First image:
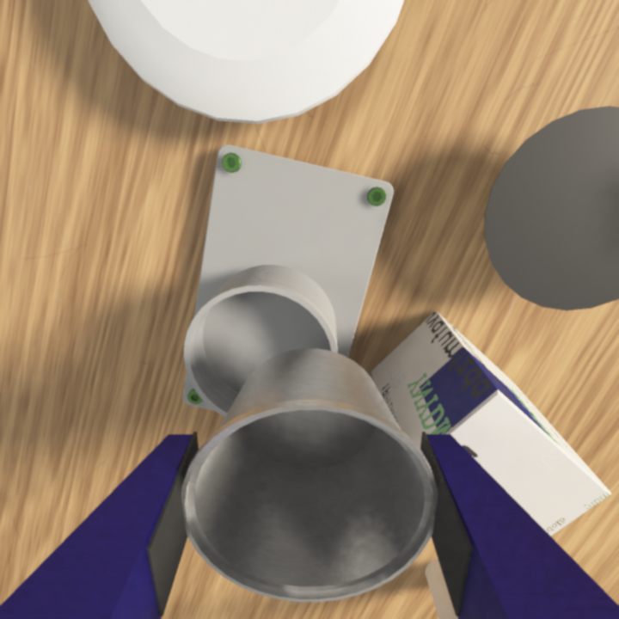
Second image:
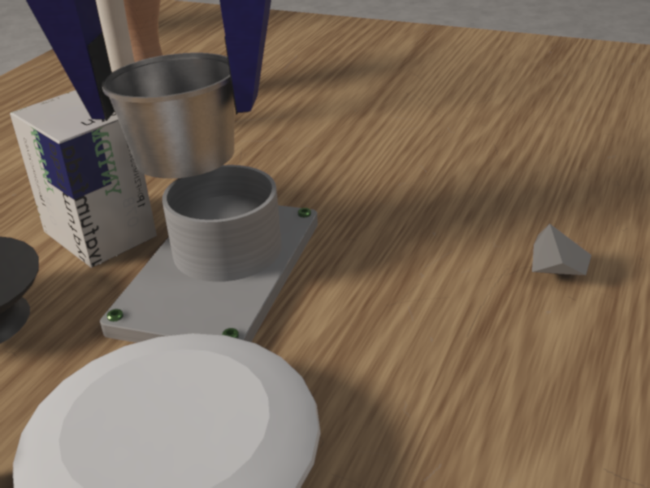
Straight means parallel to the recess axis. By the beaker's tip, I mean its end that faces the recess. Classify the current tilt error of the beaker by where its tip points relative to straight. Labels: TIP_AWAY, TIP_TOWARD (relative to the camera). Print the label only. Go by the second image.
TIP_TOWARD
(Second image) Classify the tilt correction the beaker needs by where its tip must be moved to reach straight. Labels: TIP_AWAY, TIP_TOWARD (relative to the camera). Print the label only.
TIP_AWAY
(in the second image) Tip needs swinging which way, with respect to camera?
Away from the camera.
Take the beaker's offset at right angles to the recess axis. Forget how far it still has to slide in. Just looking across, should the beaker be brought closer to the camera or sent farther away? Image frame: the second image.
closer
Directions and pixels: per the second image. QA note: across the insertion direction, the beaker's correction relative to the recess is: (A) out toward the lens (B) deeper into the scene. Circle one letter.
A
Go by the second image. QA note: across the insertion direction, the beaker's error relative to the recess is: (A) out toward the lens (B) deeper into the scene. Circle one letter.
B
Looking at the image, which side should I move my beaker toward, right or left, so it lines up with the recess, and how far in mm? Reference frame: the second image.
Right, 12.3 mm
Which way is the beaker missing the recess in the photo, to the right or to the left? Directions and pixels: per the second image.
It's missing it to the left.
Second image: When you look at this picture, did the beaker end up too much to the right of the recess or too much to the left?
left
